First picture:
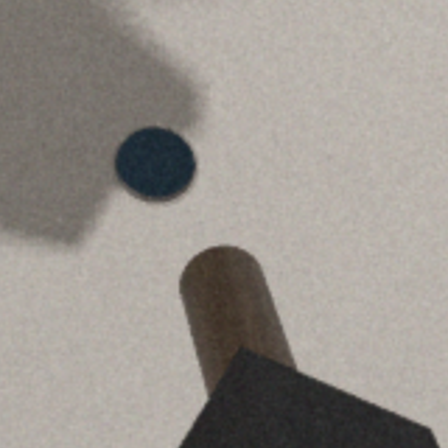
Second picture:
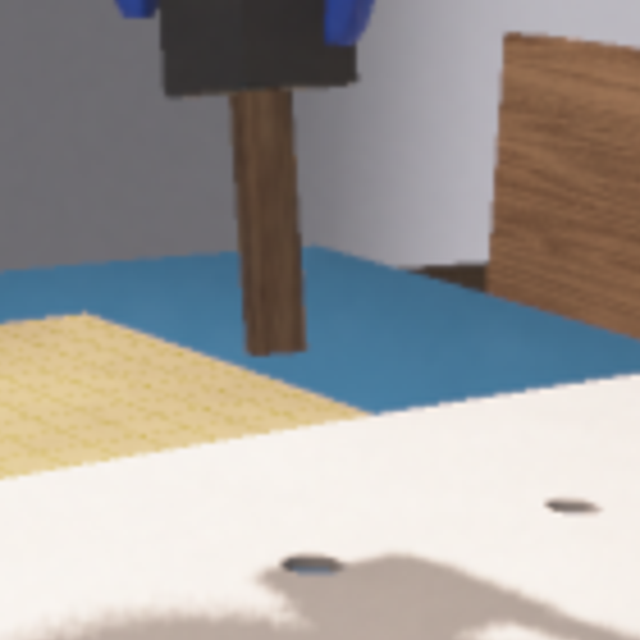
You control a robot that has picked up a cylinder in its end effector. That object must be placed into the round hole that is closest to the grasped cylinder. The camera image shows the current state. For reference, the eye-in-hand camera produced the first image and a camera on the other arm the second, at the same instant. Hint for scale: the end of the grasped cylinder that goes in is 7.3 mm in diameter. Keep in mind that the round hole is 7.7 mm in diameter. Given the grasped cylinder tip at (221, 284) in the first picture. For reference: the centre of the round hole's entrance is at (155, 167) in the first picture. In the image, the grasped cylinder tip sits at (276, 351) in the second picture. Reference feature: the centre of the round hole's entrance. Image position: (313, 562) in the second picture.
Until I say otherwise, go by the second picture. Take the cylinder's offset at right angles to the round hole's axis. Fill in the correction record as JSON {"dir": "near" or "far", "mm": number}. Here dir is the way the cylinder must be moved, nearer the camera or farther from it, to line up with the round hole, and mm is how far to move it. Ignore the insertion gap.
{"dir": "near", "mm": 4}
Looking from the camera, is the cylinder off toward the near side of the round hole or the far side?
Far side
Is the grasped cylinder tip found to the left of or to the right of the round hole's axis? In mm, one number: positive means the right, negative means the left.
-5
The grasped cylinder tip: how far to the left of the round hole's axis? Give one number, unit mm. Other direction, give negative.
5
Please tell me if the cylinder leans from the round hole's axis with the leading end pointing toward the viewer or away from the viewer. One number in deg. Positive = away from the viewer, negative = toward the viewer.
-7
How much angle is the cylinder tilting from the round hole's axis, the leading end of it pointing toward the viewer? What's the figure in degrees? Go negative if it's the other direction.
7
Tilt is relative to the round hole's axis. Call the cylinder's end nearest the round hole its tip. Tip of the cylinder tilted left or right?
Right
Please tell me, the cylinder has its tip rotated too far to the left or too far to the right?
Too far to the right.
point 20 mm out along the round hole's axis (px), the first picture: (147, 244)
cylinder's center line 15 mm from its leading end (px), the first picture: (248, 369)
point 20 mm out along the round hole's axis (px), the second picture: (320, 399)
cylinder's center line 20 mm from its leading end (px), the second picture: (265, 181)
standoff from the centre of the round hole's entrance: 25 mm
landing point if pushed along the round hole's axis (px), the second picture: (269, 550)
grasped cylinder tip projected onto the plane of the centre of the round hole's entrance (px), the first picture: (222, 184)
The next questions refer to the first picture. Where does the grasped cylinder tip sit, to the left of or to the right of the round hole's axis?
right
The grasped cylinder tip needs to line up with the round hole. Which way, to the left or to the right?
left
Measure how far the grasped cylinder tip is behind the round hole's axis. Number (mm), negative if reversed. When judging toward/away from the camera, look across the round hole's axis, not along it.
1
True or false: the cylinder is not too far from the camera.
False
